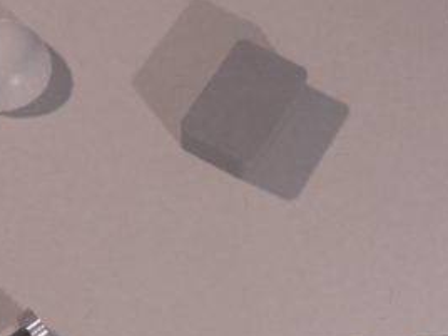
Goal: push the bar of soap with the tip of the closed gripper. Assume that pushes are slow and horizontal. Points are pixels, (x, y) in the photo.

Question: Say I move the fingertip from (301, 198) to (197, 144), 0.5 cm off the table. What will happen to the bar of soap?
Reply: It slides, and turns clockwise by about 40° (seen from above).
